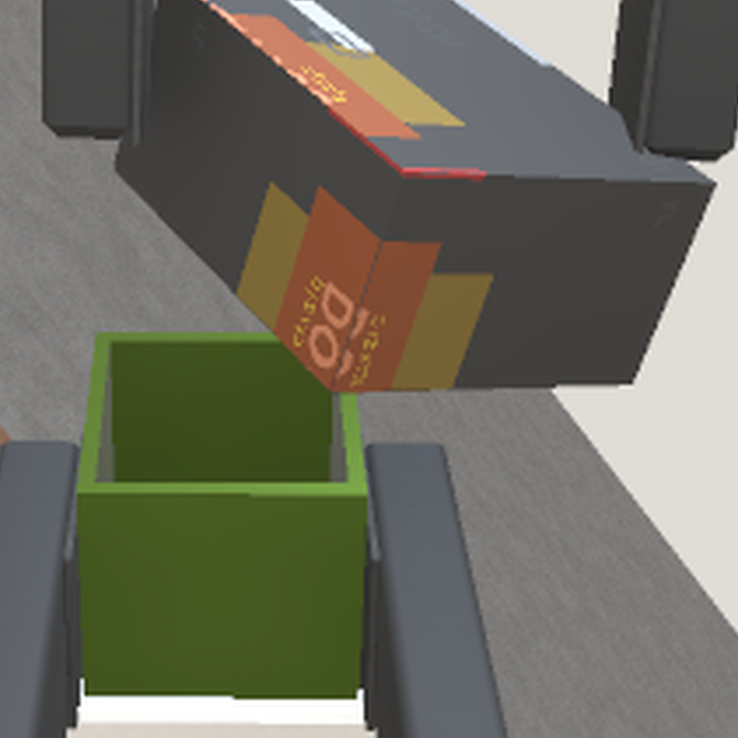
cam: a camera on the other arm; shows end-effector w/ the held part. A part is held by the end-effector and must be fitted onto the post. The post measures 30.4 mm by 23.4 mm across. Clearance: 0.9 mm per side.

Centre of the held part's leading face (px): [364, 276]
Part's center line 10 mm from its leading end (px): [401, 166]
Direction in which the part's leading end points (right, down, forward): [-0.25, 0.82, 0.51]
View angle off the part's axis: 68°
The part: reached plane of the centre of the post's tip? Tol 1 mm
No
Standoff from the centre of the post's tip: 12.6 mm
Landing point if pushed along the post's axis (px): [359, 411]
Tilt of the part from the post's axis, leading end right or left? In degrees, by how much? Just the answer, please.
15° left
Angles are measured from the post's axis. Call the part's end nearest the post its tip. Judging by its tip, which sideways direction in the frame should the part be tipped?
Right
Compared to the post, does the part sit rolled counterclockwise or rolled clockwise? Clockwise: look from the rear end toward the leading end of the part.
Counterclockwise
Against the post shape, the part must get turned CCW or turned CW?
CW
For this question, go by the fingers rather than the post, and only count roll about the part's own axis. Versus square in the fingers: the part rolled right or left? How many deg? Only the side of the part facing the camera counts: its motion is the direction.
31° right
